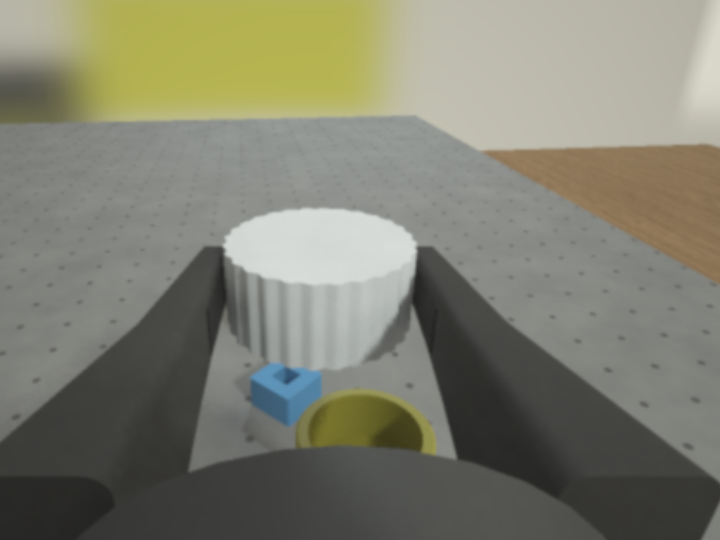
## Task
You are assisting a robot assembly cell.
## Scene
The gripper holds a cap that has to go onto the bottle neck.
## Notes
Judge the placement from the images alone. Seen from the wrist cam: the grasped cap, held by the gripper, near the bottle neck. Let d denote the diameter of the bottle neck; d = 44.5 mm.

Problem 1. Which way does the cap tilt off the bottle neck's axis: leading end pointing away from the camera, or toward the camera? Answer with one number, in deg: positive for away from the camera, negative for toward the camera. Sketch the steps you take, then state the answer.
If it were straight, the cap would be seen about 59° from end-on
It's seen about 59° from end-on
Its top leans 59 - 59 = 0°
Answer: 0
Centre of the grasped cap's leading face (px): [318, 315]
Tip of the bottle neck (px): [364, 432]
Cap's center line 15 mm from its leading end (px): [319, 267]
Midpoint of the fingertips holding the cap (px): [318, 263]
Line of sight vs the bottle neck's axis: 47°
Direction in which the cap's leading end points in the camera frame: [0.00, 0.92, 0.40]
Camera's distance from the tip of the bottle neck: 17.9 cm
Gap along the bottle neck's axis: 43.3 mm
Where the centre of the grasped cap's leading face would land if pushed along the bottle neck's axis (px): [317, 432]
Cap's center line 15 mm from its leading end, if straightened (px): [319, 267]
